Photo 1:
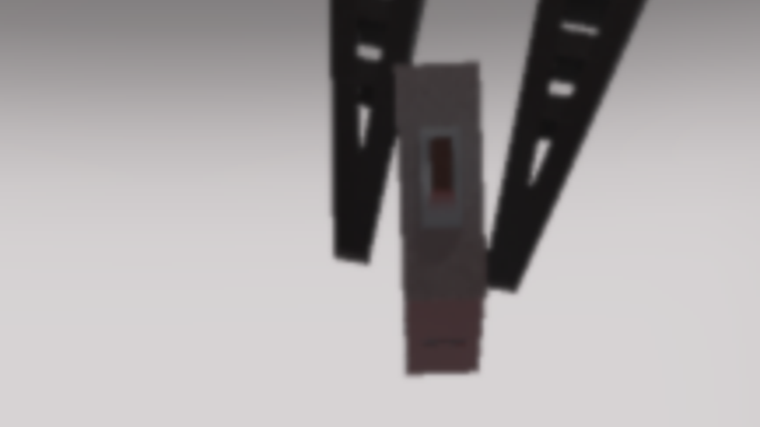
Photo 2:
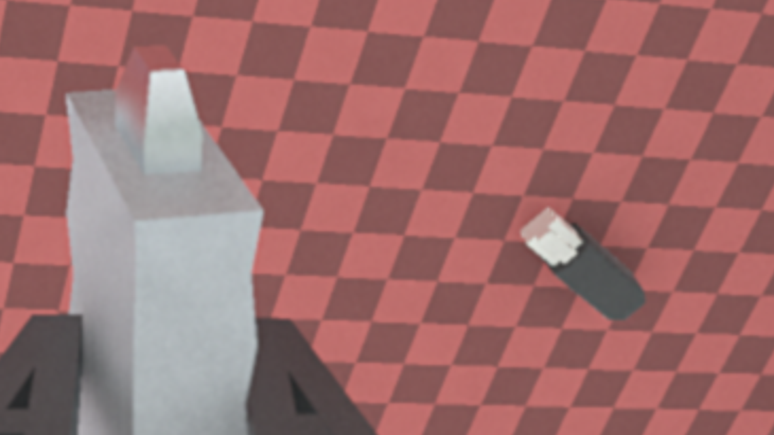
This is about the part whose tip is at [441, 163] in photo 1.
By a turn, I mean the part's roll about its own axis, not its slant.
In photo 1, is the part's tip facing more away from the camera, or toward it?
toward

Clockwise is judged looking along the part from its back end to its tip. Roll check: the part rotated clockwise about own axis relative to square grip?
yes

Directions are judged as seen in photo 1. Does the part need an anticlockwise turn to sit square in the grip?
no
